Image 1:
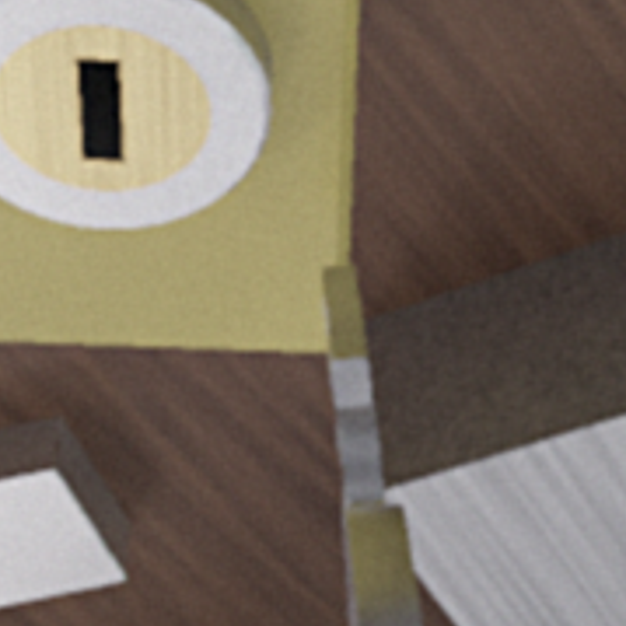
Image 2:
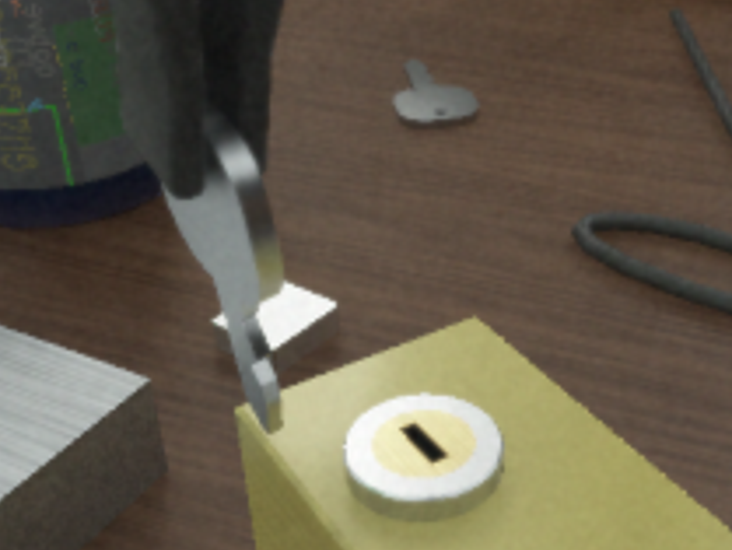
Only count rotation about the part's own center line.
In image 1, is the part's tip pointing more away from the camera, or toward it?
Away

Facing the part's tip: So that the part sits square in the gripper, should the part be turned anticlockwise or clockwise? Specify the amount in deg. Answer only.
0°

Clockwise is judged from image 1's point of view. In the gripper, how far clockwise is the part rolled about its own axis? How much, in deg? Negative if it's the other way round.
0
